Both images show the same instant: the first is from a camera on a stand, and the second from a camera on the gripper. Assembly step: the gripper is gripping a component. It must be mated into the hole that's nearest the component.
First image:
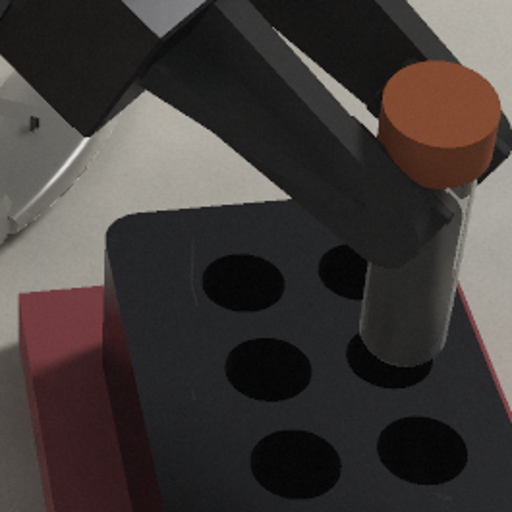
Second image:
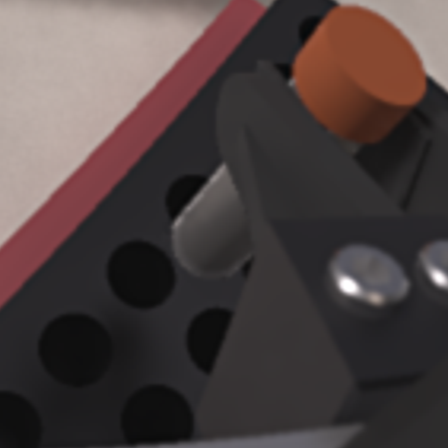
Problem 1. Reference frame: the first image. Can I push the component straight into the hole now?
Not yet. Swing the component's top 8 degrees farther from the camera, pivoting on its lower end. Move the component 4.9 mm right. Then push it straight in.
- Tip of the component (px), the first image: [402, 334]
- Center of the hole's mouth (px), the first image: [422, 450]
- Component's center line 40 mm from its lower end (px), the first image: [437, 126]
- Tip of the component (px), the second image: [204, 247]
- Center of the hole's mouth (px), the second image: [141, 274]
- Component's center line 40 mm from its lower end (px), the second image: [359, 74]
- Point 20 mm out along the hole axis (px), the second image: [181, 223]
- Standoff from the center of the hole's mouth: 21.3 mm
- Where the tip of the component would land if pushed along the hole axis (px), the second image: [158, 298]
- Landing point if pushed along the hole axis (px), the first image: [385, 446]
